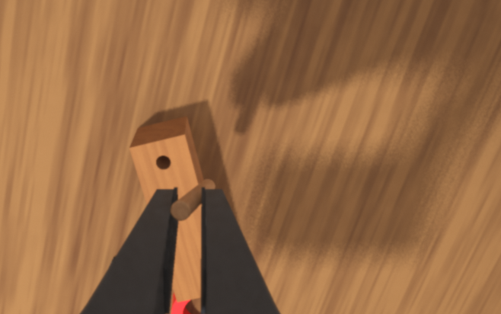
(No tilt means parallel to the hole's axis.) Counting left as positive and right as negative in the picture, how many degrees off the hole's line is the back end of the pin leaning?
9°
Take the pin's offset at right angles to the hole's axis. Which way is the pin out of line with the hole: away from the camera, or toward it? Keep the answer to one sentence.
It is out of line away from the camera.
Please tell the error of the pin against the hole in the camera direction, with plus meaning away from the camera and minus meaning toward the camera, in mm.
+2.6 mm
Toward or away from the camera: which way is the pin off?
Away from the camera
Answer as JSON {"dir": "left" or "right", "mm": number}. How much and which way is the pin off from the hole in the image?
{"dir": "right", "mm": 16.0}
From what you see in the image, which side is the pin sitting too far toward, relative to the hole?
The right
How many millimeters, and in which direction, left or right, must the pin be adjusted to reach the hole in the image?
16.0 mm, left
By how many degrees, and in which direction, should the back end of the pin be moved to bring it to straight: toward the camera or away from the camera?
14°, away from the camera
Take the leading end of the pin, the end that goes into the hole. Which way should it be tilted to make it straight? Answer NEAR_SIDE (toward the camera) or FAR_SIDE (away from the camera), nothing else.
NEAR_SIDE
